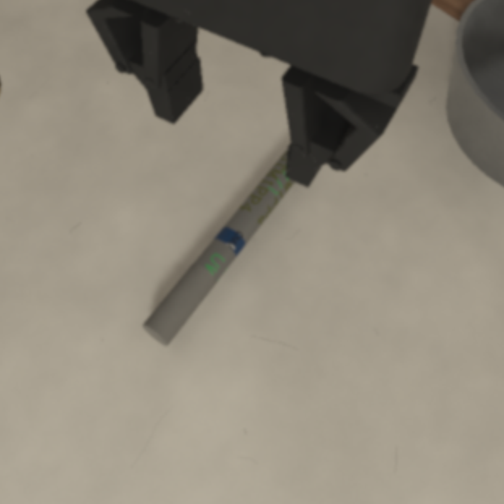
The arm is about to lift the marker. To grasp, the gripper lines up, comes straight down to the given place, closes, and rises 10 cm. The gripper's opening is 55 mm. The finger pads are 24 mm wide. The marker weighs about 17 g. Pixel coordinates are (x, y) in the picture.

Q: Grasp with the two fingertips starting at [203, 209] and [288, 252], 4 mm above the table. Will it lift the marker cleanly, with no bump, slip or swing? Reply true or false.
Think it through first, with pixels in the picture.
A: Way in: clear.
The fingers overlap it by 12 mm from their tips.
Width at the pads: 17 mm
Once gripped, the pads press on it head-on.
Weight: about 17 g
Center of mass: [237, 232], 5 mm horizontally from the middle of where it's gripped
The pads can hold that.
Answer: true
